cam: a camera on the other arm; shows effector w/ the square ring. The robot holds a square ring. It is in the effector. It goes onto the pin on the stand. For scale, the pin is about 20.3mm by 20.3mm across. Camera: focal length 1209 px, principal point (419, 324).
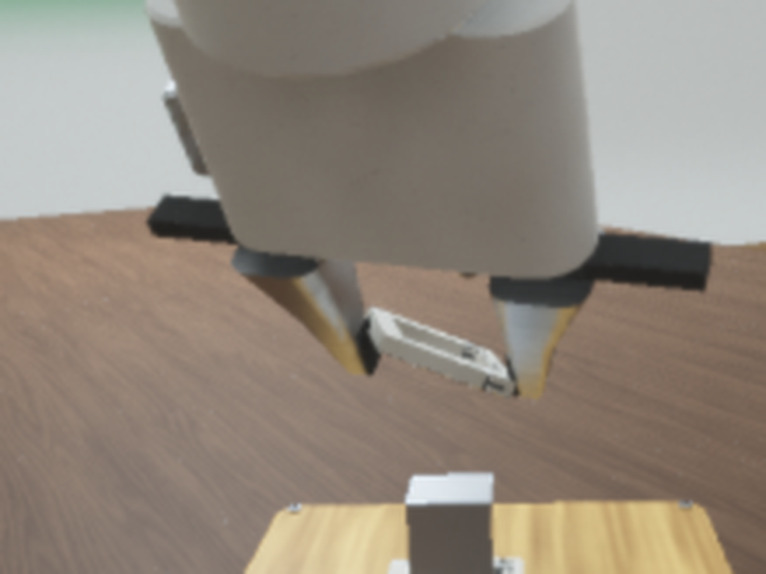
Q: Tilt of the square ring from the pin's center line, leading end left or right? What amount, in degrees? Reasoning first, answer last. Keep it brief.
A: Leading end at (434, 360)
10 mm back along its center line: (449, 323)
If it were straight, that would be at (432, 320)
The difference has a component of 16.5 px right
At about 4.02 px/mm, that's 16.5 / 4.02 = 4.1 mm
Its top leans asin(4.1 / 10) = 24° that way, so its leading end points left
Final answer: left, 24°

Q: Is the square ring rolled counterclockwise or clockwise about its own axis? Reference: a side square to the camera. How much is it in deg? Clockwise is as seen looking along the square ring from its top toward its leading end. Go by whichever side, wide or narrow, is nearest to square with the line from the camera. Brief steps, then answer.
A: Across its leading end, its midline runs from (370, 336) to (496, 383)
Square to the camera, that would run from (370, 333) to (498, 386)
So it's rolled about 13° counterclockwise
Final answer: counterclockwise, 13°

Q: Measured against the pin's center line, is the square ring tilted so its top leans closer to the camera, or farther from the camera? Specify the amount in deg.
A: farther, 3°

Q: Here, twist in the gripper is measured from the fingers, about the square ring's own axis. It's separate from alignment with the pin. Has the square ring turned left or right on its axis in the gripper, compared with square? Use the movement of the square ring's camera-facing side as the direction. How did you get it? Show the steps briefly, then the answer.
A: Across its leading end, its midline runs from (370, 336) to (496, 383)
Square in the fingers, that would run from (375, 332) to (495, 388)
So it's rolled about 30° right
Final answer: right

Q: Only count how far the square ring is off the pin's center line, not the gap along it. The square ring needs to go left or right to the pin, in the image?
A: Right

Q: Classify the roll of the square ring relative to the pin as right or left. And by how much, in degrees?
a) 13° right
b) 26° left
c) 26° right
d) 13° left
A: a

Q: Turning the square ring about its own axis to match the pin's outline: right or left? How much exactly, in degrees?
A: left, 13°
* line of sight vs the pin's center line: 71°
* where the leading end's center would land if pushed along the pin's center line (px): (438, 472)
